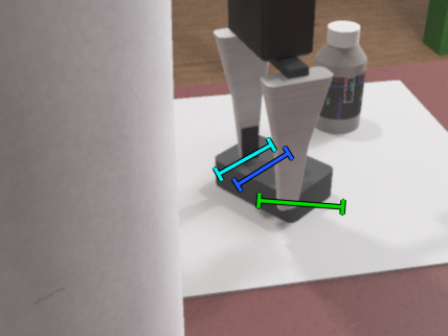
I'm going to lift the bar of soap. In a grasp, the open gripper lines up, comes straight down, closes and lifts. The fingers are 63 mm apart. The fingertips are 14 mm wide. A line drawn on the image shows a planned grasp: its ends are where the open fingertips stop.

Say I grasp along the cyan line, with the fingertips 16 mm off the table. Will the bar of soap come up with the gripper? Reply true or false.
true
